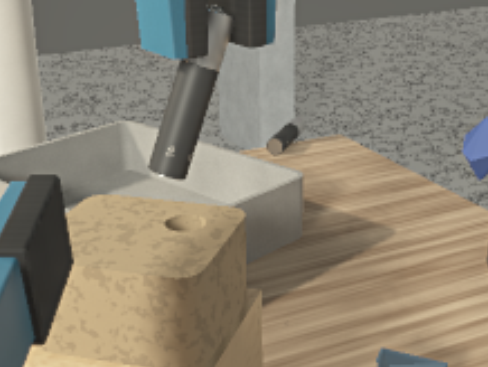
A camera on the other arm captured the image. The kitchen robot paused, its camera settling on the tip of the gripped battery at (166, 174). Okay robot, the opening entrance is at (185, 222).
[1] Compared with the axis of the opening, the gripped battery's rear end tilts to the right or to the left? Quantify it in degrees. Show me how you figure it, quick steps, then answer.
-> Leading end at (166, 174)
30 mm back along its center line: (200, 64)
If it were straight, that would be at (159, 61)
The difference has a component of 40.7 px to the right
At about 3.94 px/mm, that's 40.7 / 3.94 = 10.3 mm
Its rear end leans asin(10.3 / 30) = 20° that way, so its leading end points to the left
Final answer: 20° right
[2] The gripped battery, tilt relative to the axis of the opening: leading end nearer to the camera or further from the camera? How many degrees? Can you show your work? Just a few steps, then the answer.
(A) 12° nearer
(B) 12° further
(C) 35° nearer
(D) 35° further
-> If it were straight, the gripped battery would be seen about 70° from end-on
It's seen about 82° from end-on
Its rear end leans 82 - 70 = 12° further from the camera, so its leading end points nearer to the camera
Final answer: A
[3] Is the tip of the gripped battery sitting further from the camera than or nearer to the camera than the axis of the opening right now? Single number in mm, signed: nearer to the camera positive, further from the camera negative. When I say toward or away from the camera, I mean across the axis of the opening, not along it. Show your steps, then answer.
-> Leading end at (166, 174), opening at (185, 222)
Gap along the axis ≈ 15.6 mm
Pushed straight in, it lands at (169, 228)
Its miss has a component of 4.4 px nearer to the camera
Scale that way ≈ 1.47 px/mm
Offset = 4.4 / 1.47 = 3.0 mm
Final answer: +3.0
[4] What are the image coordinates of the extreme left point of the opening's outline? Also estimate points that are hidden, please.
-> (164, 224)
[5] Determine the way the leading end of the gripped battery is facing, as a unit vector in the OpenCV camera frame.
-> [-0.31, 0.93, 0.18]
